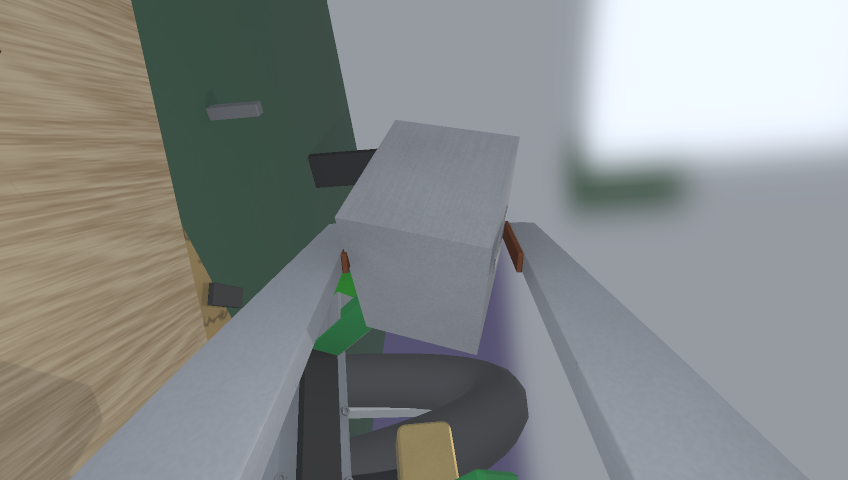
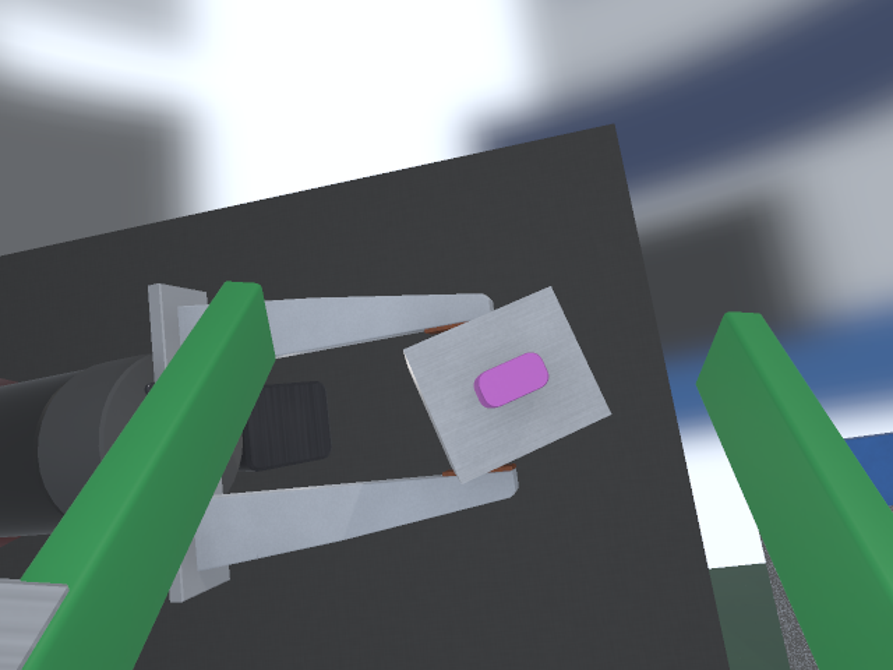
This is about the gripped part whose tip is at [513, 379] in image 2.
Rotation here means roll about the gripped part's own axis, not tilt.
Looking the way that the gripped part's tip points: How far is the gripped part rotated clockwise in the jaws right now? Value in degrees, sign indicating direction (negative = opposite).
16

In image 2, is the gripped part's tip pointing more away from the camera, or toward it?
Toward

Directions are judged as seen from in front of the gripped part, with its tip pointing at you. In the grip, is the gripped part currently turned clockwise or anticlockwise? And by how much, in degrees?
Anticlockwise, 16°
